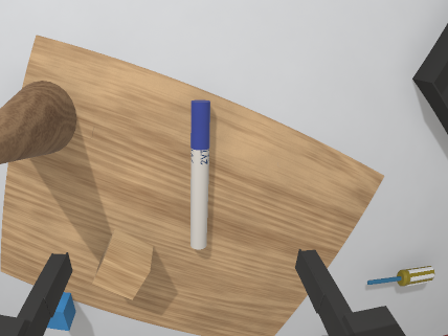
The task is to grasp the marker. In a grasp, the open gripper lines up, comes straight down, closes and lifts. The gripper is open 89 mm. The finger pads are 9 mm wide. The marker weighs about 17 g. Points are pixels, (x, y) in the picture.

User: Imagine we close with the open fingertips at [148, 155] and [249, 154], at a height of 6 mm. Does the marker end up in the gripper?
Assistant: Yes
